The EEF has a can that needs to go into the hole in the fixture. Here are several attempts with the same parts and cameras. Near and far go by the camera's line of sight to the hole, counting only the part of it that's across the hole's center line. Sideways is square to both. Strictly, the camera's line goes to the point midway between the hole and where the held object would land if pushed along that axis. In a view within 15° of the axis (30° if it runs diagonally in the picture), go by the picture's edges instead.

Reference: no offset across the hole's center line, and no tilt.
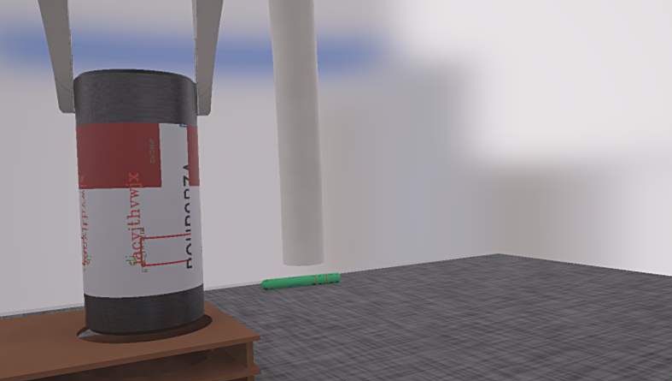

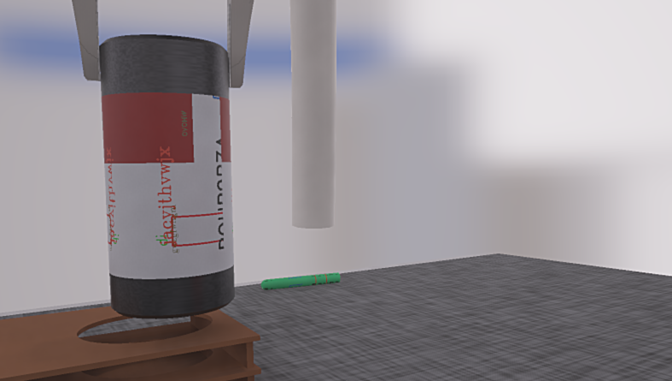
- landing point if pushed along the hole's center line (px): (176, 331)

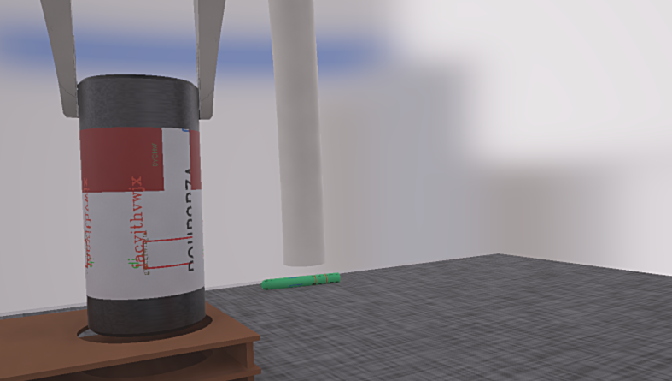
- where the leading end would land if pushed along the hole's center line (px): (148, 323)

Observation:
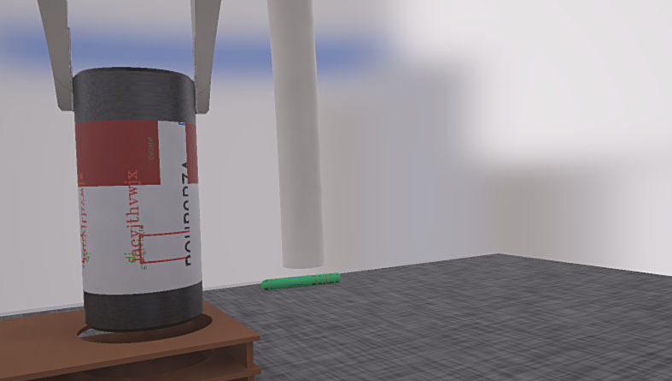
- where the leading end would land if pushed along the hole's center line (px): (146, 324)

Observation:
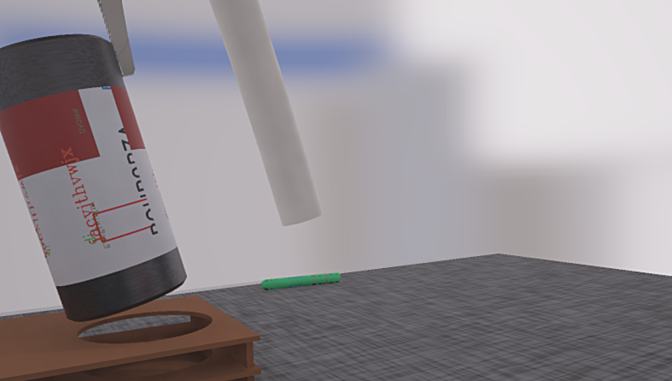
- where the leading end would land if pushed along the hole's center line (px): (131, 331)

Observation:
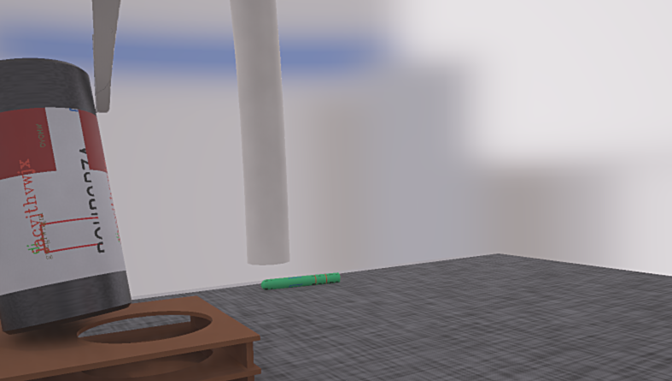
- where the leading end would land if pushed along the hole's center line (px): (71, 333)

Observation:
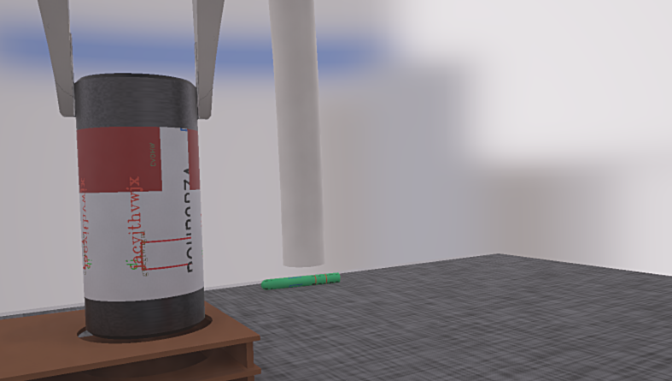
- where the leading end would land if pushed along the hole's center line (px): (147, 325)

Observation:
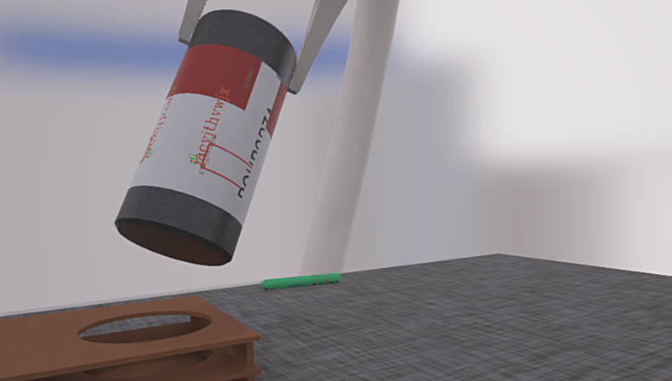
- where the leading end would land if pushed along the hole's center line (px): (176, 332)
